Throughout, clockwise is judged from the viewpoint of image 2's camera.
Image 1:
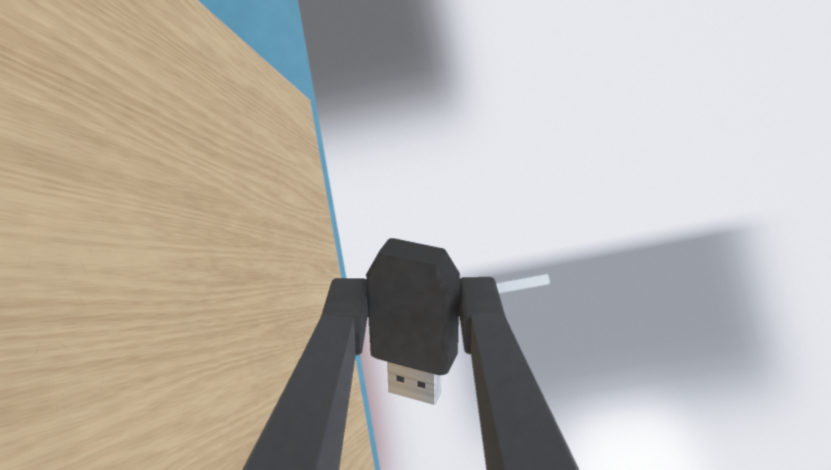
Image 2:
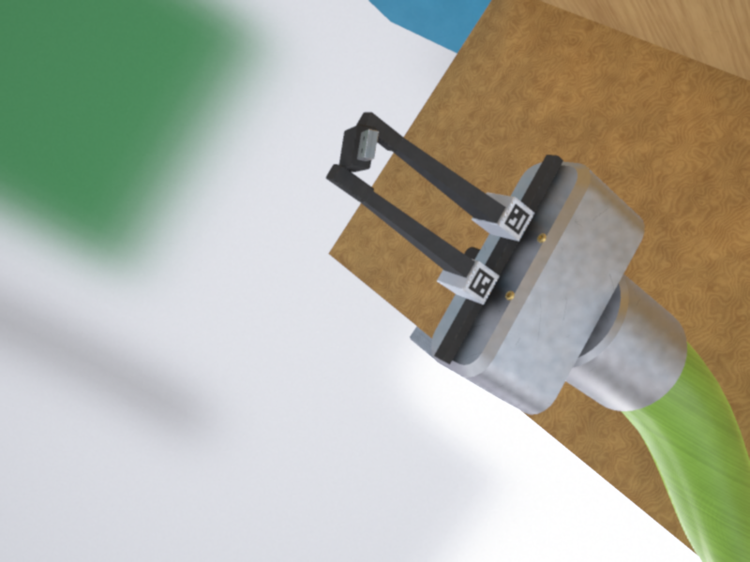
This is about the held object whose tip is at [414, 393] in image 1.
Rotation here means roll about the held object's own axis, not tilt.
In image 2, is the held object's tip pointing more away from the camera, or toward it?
toward
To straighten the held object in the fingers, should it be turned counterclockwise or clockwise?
clockwise
